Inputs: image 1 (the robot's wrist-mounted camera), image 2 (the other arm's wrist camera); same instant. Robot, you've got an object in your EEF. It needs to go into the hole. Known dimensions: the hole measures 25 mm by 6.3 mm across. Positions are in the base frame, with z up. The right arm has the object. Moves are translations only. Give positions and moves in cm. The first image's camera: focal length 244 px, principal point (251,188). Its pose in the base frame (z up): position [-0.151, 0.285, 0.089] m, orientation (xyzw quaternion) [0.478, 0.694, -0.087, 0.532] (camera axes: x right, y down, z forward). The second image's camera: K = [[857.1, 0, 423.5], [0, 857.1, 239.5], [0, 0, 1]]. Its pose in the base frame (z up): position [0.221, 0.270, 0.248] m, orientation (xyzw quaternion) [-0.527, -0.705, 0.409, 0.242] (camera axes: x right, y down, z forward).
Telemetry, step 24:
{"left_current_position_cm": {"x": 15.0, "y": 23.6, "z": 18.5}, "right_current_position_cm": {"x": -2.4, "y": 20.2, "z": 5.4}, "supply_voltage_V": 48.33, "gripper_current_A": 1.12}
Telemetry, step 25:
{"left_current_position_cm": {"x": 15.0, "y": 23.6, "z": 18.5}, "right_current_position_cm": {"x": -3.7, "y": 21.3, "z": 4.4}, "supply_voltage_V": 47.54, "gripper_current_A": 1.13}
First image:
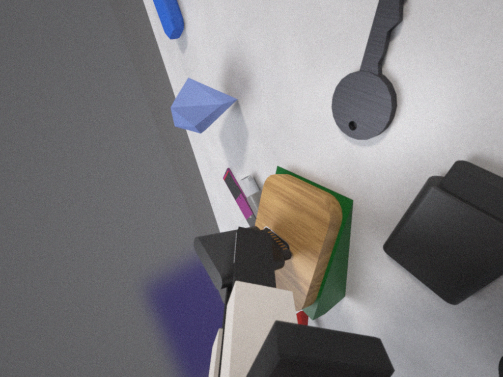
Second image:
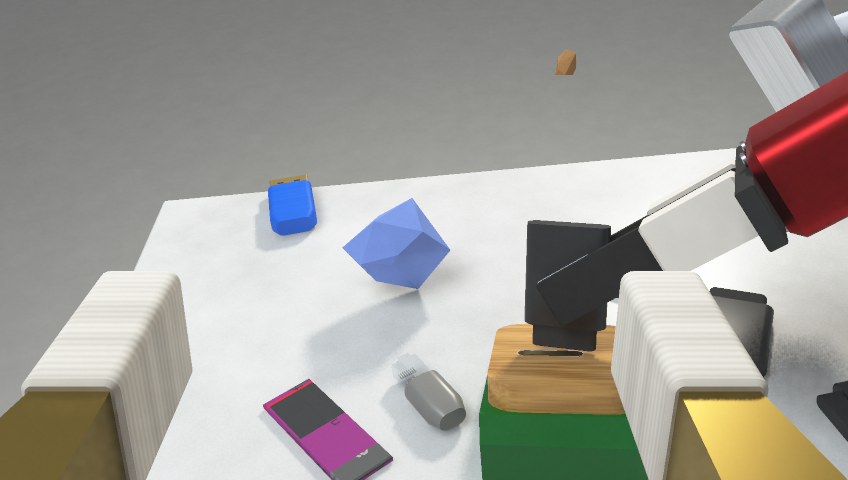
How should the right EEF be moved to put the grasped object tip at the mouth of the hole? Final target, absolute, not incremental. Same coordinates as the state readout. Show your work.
Now at {"x": -3.7, "y": 21.3, "z": 4.4}
Move by {"x": 0.3, "y": -0.5, "z": -0.2}
x: -3.7 + 0.3 = -3.4
y: 21.3 - 0.5 = 20.8
z: 4.4 - 0.2 = 4.2
=> {"x": -3.4, "y": 20.8, "z": 4.2}
